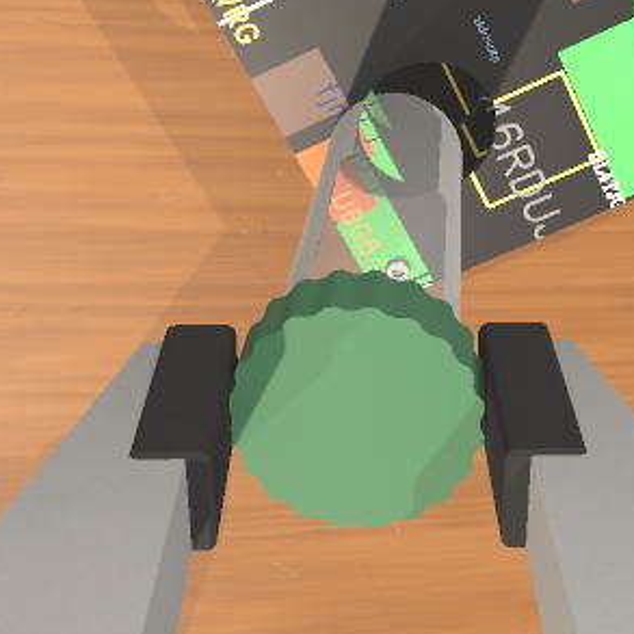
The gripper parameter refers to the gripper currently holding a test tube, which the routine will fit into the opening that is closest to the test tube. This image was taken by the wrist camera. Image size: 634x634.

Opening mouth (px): (427, 127)
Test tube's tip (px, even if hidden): (395, 155)
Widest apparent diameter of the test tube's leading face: 120 px
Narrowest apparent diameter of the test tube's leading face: 112 px
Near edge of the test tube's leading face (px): (389, 97)
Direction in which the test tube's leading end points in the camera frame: [0.07, -0.42, 0.90]
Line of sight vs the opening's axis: 25 degrees
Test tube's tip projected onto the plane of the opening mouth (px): (394, 151)
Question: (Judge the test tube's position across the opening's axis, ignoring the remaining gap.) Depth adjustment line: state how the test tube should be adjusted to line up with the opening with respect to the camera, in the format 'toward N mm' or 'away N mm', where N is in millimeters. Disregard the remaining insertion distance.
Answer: toward 4 mm
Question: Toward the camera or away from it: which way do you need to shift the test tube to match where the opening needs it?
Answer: Toward
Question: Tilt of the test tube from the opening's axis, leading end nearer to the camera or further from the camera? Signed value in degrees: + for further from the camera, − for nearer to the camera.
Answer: +6
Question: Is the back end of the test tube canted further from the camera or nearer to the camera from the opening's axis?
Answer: Nearer
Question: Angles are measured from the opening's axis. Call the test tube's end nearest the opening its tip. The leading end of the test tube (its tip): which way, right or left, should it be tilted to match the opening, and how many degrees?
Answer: Left, 4°
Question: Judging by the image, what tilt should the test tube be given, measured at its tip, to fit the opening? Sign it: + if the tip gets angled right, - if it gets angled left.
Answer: -4°
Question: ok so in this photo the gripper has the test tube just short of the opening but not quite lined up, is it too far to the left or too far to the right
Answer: too far to the left
